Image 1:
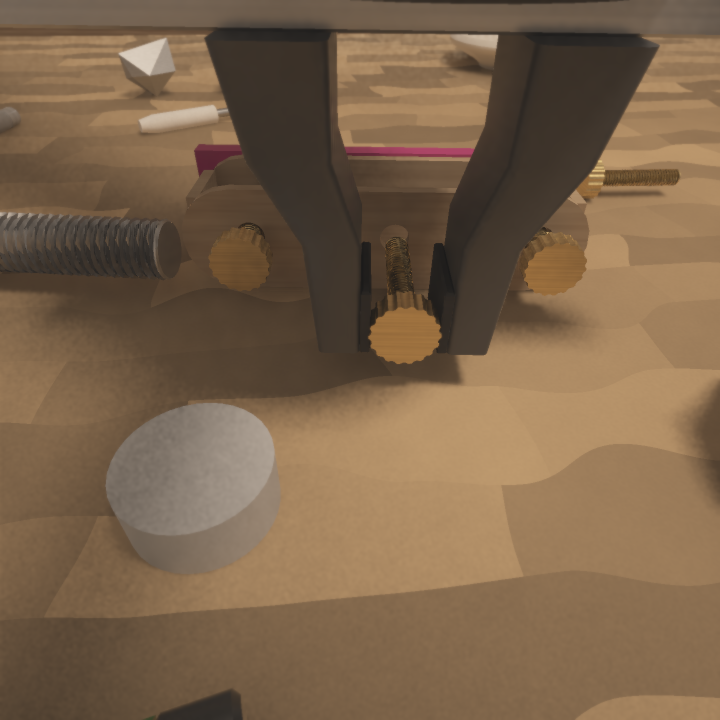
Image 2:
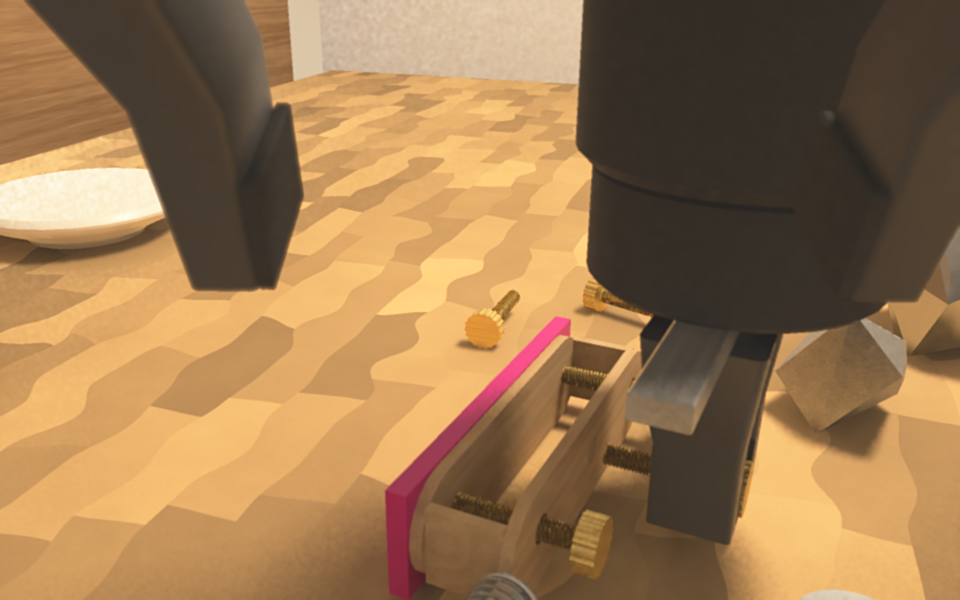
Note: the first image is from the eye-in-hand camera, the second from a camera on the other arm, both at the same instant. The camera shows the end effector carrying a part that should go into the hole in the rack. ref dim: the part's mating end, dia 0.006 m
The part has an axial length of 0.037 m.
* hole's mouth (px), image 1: x=394, y=238
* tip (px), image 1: x=396, y=246
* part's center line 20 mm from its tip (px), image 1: x=400, y=289
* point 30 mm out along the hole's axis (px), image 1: x=400, y=304
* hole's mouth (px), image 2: x=592, y=449
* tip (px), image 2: x=605, y=453
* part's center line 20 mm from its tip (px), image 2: x=679, y=472
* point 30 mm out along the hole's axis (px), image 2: x=704, y=478
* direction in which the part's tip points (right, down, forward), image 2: [-0.90, -0.18, 0.39]
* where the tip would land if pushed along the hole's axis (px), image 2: x=593, y=450
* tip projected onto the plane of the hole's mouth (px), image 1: x=396, y=239
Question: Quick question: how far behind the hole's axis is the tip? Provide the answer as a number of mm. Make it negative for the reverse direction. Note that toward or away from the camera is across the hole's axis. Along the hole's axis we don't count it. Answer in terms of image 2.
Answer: 0.6
